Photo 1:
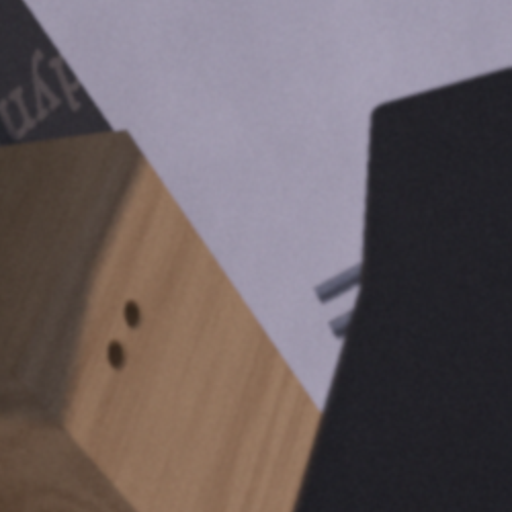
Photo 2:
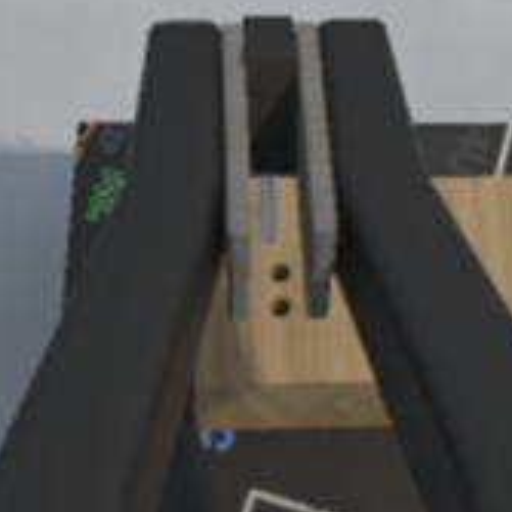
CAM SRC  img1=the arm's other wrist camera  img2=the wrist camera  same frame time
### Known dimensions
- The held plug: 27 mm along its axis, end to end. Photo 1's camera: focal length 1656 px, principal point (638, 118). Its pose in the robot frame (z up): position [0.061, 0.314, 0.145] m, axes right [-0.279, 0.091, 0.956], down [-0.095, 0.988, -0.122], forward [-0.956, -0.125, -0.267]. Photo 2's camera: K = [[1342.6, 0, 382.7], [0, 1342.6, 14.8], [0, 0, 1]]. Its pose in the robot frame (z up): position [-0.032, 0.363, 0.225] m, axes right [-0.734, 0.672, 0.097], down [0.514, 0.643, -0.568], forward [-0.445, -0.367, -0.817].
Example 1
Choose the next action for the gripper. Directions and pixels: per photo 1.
Tilt the held plug's back end 23.5° toward the bottom of the picture and 20.9° nearer to the camera, pivoting on its tip. Move the held plug 3.1 mm further from the camera. Then guide it straight in.
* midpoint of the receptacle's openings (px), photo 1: (125, 333)
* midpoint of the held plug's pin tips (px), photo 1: (325, 313)
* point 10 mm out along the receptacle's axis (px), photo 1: (214, 324)
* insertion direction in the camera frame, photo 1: [-0.96, 0.12, 0.27]
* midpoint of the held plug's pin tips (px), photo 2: (268, 228)
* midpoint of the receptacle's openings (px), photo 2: (280, 289)
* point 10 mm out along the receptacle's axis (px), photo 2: (282, 259)
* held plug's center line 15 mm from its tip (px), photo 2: (268, 122)
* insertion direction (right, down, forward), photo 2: [-0.10, 0.57, 0.82]
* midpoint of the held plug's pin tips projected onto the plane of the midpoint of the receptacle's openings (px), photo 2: (263, 303)
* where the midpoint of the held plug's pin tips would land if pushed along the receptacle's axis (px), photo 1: (107, 335)
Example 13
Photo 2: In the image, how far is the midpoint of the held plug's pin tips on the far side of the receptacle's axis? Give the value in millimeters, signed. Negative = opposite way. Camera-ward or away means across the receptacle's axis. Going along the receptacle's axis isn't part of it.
-2.3
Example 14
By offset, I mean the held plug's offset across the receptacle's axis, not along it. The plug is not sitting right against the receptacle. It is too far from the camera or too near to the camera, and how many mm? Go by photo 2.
Too near to the camera, by 2.3 mm.
